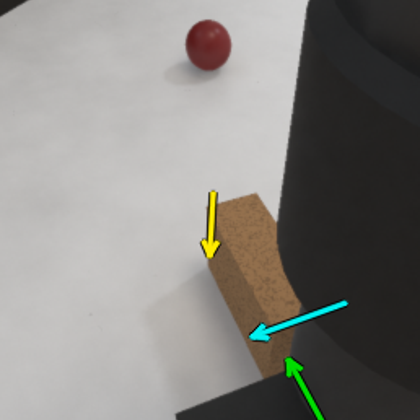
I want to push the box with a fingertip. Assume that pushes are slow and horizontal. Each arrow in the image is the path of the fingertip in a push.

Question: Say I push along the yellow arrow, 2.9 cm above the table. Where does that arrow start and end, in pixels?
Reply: From [213, 193] to [209, 255]

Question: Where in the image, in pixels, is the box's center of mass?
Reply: [260, 284]

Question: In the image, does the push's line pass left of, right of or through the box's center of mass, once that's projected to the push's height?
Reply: Left of it

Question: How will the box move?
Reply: It slides, and turns counterclockwise by about 10° (seen from above).
